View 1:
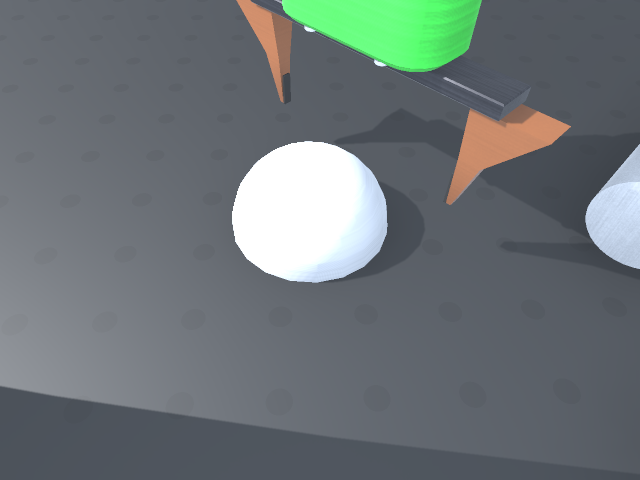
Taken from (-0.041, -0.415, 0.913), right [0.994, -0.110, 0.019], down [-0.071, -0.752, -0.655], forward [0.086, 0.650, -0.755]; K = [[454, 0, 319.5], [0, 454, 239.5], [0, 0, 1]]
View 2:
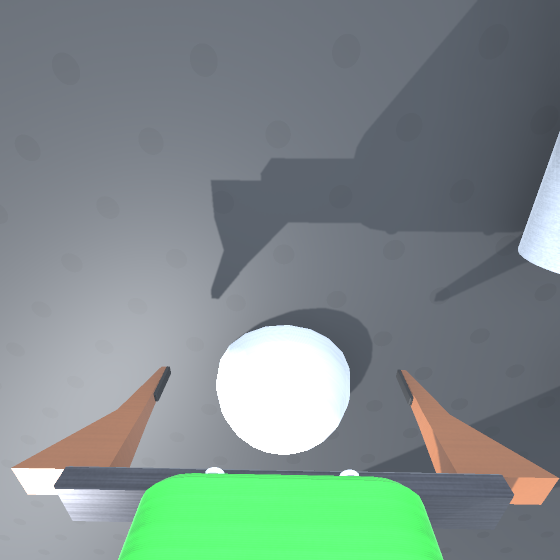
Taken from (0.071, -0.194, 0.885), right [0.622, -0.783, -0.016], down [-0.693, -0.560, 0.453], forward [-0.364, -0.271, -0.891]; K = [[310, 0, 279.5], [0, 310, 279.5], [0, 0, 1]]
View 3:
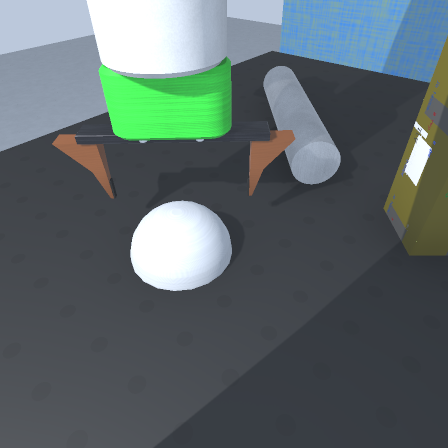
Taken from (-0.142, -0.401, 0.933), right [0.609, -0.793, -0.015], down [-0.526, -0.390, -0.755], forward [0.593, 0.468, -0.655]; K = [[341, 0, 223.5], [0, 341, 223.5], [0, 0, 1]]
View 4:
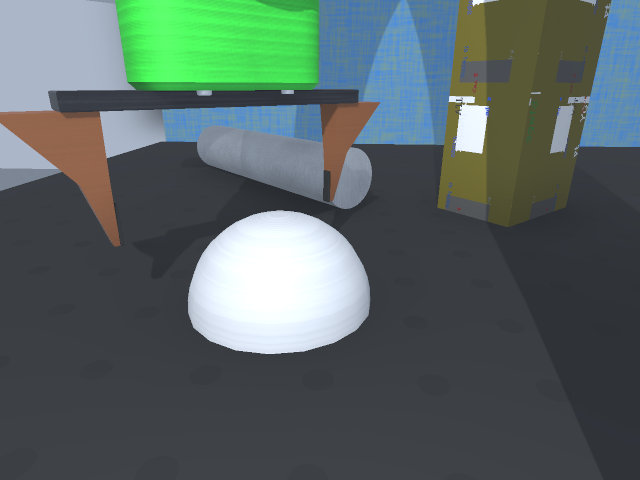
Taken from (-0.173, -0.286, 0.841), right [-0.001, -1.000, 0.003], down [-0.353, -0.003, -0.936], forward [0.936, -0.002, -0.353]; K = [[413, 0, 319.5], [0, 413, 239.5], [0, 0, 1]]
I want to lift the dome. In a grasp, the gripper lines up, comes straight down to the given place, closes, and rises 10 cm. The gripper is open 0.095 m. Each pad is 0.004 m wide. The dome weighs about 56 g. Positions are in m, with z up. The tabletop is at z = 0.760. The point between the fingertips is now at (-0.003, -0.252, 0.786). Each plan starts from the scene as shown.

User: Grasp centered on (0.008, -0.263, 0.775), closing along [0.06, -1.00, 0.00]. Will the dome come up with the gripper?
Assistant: No.

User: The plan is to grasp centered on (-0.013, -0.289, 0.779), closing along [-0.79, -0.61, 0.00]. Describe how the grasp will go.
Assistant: It slips out as the fingers close.
